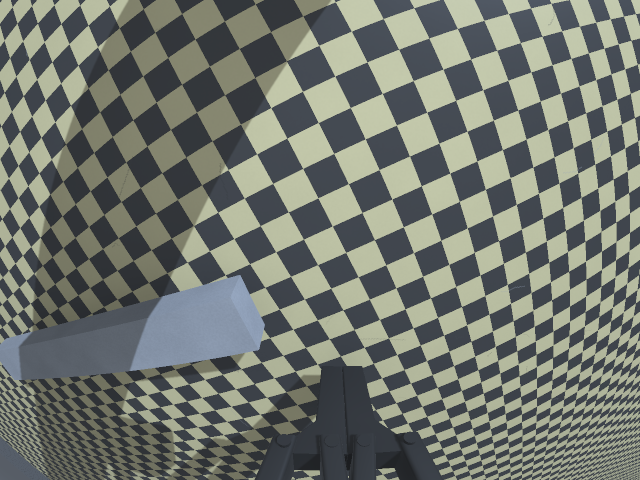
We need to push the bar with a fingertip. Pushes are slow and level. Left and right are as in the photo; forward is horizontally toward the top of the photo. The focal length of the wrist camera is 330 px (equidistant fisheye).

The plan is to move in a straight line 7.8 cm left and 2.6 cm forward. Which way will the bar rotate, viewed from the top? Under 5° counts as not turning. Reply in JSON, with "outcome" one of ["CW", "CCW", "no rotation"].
{"outcome": "CCW"}

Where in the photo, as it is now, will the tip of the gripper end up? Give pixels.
(149, 319)
